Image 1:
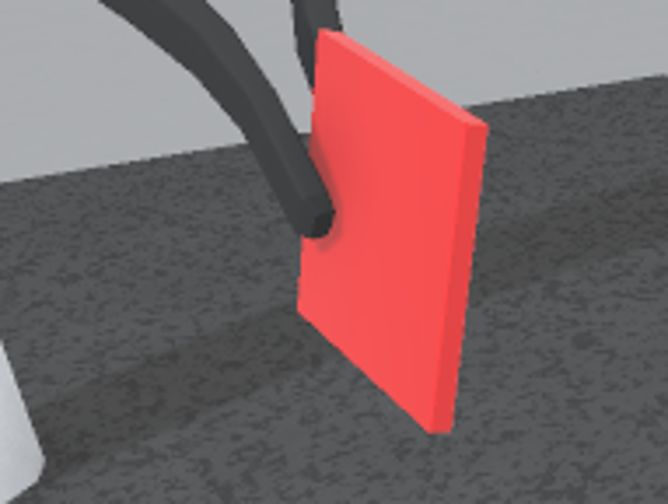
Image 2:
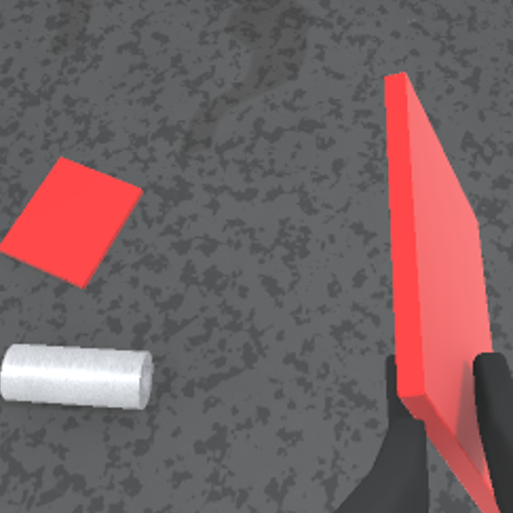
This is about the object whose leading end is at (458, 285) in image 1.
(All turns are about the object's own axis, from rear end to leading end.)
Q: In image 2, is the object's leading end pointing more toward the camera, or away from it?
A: away
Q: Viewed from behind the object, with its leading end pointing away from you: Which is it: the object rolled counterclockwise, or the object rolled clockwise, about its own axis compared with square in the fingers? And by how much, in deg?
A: 17° counterclockwise
